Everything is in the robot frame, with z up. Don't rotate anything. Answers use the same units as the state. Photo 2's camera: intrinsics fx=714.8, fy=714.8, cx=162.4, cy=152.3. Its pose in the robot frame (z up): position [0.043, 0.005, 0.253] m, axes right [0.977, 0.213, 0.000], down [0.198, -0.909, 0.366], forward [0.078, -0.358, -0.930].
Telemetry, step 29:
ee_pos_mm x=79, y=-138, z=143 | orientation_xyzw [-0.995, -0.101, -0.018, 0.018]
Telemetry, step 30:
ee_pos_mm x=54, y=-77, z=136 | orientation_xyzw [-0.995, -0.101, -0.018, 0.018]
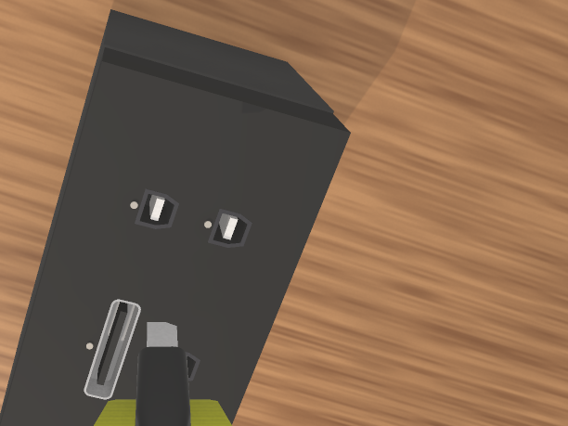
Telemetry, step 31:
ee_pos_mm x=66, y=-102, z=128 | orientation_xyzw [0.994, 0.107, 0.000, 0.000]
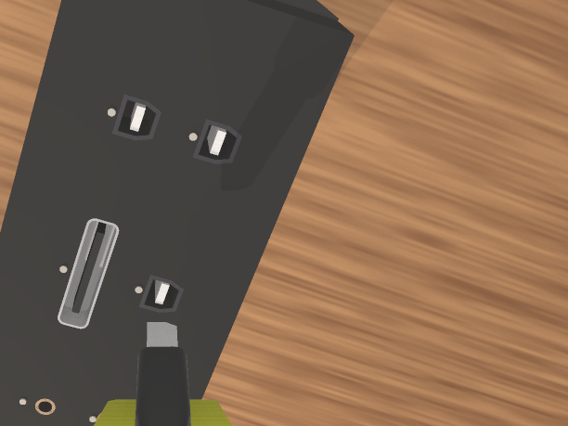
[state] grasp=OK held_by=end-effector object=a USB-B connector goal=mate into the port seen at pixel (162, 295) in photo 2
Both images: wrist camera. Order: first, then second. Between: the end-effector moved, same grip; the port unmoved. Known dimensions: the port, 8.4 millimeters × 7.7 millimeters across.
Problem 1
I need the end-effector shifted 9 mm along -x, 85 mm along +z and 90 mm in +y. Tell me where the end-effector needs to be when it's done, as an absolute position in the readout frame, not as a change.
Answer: x=57, y=-12, z=213
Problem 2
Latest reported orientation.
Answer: [0.994, 0.107, 0.000, 0.000]
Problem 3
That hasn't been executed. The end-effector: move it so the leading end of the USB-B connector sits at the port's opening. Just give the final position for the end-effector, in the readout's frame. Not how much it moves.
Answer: x=66, y=-102, z=110
